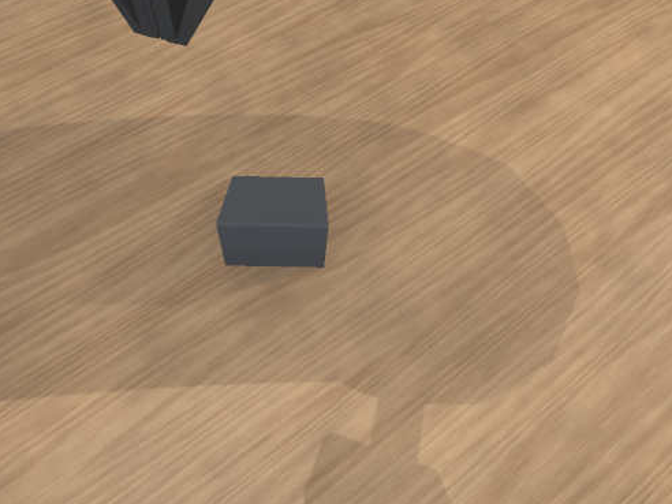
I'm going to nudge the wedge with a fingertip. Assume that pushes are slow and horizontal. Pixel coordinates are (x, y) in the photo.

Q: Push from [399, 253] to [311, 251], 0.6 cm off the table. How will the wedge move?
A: It slides, and turns clockwise by about 25° (seen from above).
